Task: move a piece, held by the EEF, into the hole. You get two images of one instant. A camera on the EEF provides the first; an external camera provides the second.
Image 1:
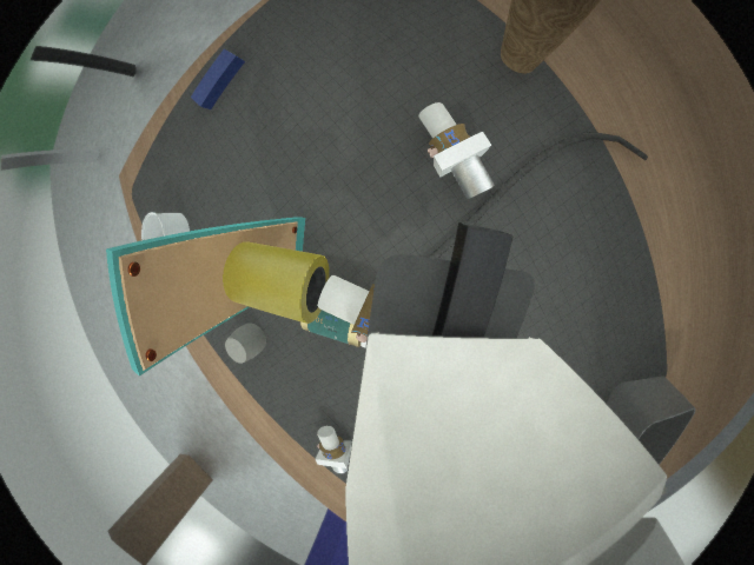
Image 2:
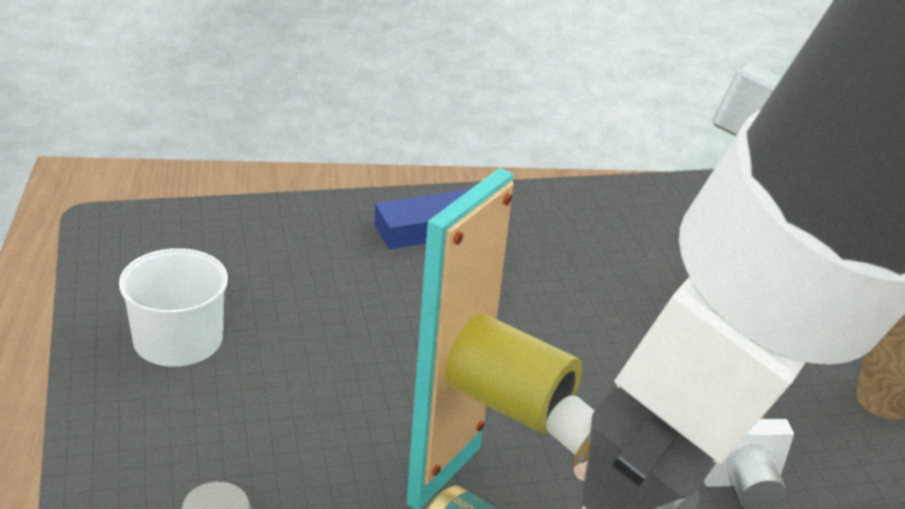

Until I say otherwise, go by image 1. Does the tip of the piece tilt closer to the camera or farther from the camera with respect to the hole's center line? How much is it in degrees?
9° closer
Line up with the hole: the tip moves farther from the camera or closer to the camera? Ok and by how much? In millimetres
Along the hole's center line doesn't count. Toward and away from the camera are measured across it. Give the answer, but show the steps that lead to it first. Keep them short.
Image 1: tip at x=325, y=291, hole at x=316, y=289
Image 2: tip at x=561, y=413, hole at x=561, y=396
Let g be the gap along the axis, d the offset away from image 1's camera, and s the offset downward in image 1
s ≈ -0.2 mm
In image 1 it looks 4.7 mm out along the axis: 0.93 g + 0.36 d = 4.7
In image 2 it looks 6.2 mm across the axis (down is positive): 0.93 d + 0.37 s = 6.2
Solving: g = 2.4 mm, d = 6.7 mm
Answer: 6.7 mm closer
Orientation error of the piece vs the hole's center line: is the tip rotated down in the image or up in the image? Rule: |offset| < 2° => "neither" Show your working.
Tip at x=325, y=291
20 mm back along its center line: x=360, y=307
If it were straight, that would be at x=362, y=299
The difference has a component of 8.1 px down in the image
At about 1.95 px/mm, that's 8.1 / 1.95 = 4.2 mm
Its tail end leans asin(4.2 / 20) = 12° that way, so its tip points up in the image
Answer: up
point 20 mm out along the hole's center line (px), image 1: x=354, y=298
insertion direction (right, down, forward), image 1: [-0.97, -0.20, 0.15]
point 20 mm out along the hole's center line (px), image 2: x=603, y=417
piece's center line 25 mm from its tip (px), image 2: x=604, y=449
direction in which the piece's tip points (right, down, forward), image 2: [-0.65, -0.52, 0.54]
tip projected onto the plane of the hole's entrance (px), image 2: x=556, y=410
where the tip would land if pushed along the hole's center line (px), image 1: x=321, y=290
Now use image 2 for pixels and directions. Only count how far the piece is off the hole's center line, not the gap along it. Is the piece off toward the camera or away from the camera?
away from the camera
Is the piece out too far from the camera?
Yes
